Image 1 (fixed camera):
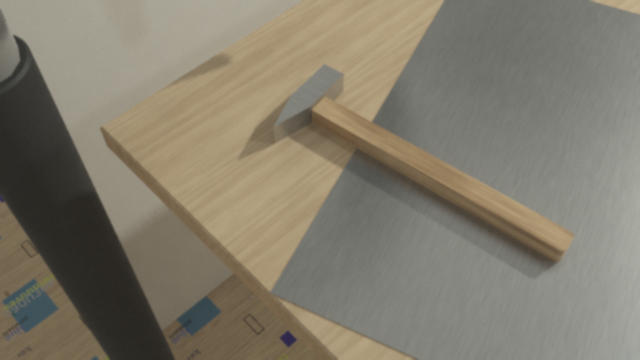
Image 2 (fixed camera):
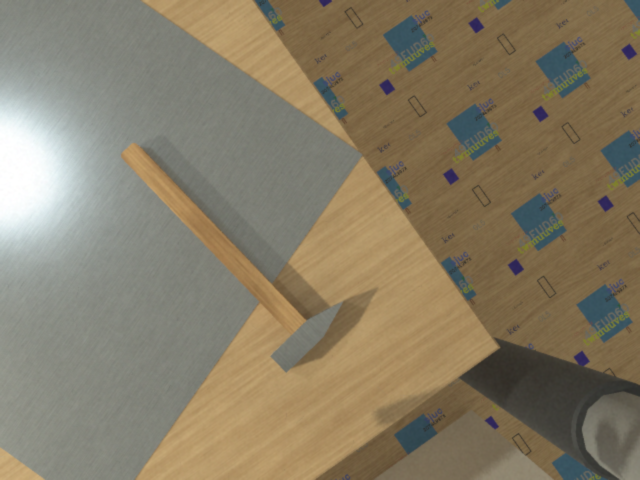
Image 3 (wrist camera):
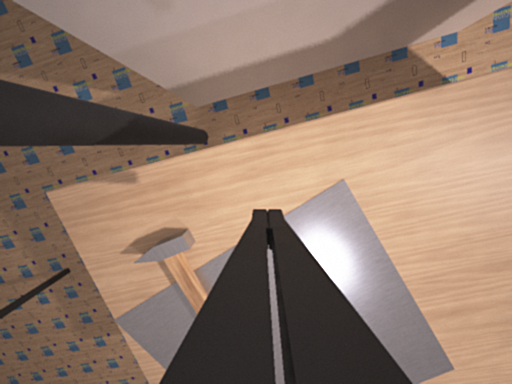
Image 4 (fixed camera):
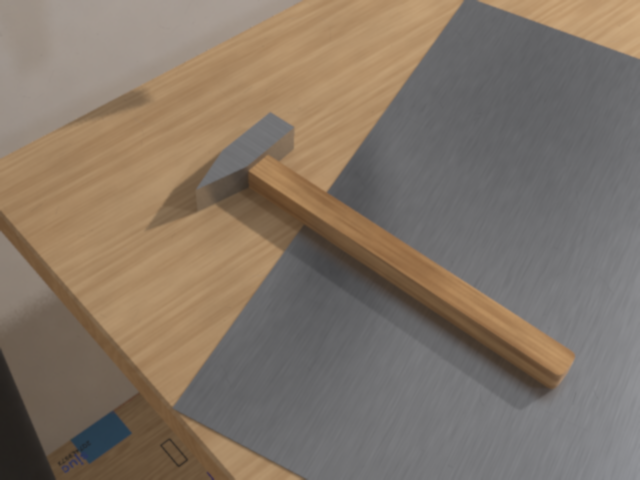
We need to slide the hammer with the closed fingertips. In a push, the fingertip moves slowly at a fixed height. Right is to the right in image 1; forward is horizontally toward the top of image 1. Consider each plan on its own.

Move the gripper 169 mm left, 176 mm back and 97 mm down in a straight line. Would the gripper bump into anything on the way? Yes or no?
No

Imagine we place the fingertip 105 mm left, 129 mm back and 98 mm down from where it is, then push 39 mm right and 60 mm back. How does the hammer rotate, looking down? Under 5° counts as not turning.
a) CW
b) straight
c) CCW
c

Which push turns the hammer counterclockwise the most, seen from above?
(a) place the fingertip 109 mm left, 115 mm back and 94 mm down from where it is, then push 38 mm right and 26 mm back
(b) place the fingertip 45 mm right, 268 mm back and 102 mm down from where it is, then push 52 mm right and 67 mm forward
(b)

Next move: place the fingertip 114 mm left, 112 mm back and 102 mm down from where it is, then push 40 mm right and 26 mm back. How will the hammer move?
It slides along with almost no turn.

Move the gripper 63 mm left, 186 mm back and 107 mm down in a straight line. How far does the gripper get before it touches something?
About 194 mm

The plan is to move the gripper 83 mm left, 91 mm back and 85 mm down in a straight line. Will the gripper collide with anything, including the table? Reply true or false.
false

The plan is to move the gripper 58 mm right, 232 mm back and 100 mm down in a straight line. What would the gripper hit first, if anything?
The hammer

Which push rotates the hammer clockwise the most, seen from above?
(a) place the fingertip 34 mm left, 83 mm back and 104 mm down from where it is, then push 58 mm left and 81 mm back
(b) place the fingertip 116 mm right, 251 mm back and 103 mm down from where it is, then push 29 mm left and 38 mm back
(b)

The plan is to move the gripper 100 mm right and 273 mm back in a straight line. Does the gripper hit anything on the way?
No.
